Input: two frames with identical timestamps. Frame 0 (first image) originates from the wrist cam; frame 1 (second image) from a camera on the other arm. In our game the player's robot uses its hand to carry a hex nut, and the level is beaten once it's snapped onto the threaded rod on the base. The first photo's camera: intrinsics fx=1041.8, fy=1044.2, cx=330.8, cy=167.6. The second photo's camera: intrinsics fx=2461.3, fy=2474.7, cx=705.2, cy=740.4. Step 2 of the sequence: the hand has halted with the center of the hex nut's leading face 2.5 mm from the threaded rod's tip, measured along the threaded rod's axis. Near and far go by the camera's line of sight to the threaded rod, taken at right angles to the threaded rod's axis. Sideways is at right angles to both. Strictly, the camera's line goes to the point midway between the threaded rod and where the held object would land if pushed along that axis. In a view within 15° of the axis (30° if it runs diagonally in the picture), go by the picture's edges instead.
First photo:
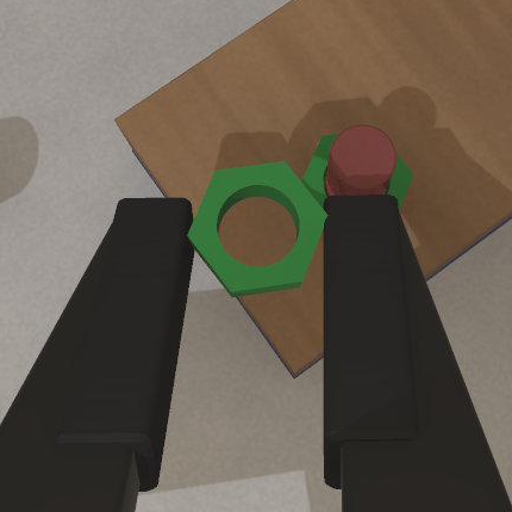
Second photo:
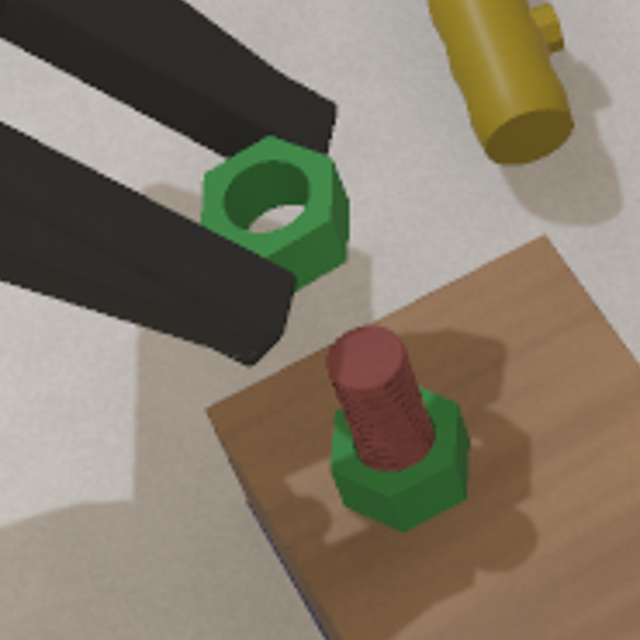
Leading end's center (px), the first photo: (257, 235)
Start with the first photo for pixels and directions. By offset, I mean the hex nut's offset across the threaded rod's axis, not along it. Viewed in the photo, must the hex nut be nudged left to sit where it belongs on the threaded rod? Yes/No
No
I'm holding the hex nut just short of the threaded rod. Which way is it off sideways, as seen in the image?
Left.
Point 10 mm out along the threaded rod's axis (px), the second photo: (341, 289)
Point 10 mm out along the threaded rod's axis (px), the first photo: (369, 134)
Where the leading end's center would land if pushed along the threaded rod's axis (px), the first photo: (258, 238)
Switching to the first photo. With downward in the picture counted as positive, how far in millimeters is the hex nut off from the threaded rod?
+10 mm
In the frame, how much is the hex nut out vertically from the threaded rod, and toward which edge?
10 mm, toward the bottom edge
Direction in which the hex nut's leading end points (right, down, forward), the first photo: [-0.08, 0.21, 0.97]
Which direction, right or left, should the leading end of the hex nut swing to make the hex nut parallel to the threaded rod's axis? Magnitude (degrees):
2.6° right
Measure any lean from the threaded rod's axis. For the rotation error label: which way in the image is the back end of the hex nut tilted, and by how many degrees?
Right, 2.6°
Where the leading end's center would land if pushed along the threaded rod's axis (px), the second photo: (292, 256)
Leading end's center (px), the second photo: (286, 240)
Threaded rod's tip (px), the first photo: (363, 156)
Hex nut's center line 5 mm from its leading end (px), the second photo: (271, 208)
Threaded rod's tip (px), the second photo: (365, 355)
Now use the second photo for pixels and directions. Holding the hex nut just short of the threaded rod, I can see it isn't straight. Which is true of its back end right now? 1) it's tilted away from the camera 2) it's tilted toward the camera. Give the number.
2
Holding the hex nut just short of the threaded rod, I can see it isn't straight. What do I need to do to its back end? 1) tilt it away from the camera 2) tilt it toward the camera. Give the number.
1
